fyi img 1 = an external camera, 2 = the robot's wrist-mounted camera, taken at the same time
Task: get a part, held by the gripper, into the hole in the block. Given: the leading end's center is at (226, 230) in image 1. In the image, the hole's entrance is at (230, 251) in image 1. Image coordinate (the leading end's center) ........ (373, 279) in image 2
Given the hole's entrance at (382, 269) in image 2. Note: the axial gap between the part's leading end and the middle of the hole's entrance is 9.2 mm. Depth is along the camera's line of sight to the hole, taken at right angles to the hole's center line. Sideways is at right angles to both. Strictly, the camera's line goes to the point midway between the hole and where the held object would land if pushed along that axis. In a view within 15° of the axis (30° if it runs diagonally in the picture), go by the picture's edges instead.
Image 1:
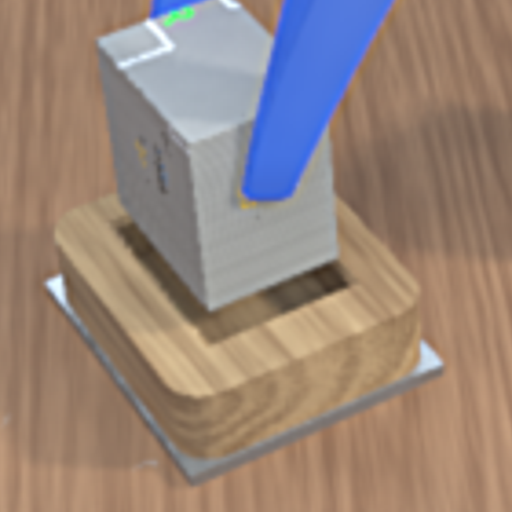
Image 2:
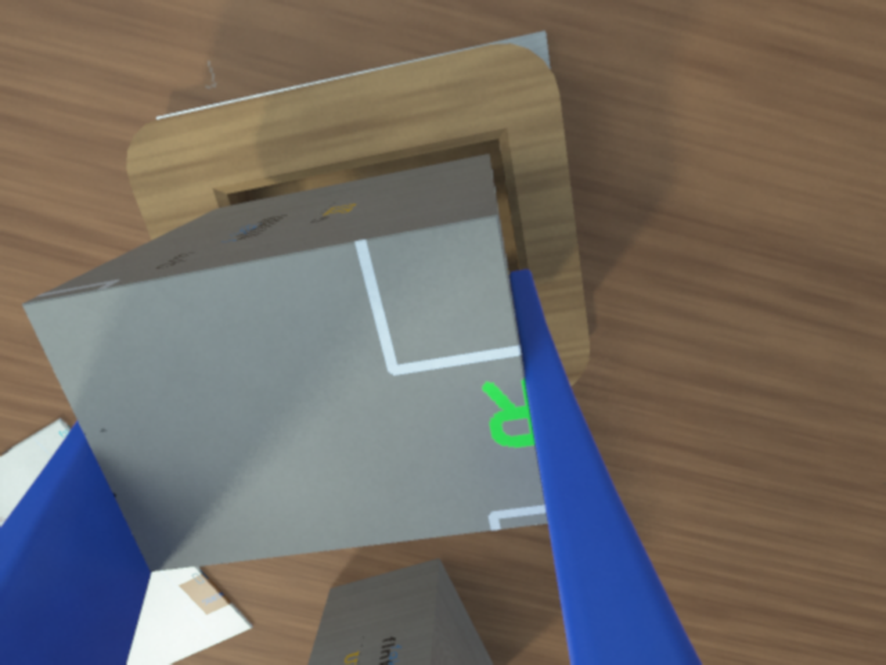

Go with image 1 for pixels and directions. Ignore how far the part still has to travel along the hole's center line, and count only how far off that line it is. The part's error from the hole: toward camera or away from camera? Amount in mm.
Toward camera, 1 mm.
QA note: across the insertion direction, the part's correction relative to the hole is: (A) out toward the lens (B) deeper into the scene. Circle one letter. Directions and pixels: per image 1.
B
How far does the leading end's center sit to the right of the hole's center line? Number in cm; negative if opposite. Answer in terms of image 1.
0.0
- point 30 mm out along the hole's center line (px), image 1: (222, 174)
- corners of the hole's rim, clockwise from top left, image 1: (114, 223), (249, 170), (351, 281), (209, 341)
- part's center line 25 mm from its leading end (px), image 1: (219, 164)
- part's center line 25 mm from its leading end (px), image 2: (351, 319)
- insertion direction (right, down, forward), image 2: [0.05, -0.38, 0.92]
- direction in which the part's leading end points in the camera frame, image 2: [0.05, -0.38, 0.92]
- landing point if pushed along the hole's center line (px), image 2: (379, 267)
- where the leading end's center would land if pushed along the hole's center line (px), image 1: (229, 253)
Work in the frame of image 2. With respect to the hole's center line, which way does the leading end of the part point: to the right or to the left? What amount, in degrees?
0 degrees
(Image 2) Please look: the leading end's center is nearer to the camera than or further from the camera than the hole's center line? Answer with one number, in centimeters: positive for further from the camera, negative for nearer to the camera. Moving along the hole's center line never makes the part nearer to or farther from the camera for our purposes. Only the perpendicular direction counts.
0.0
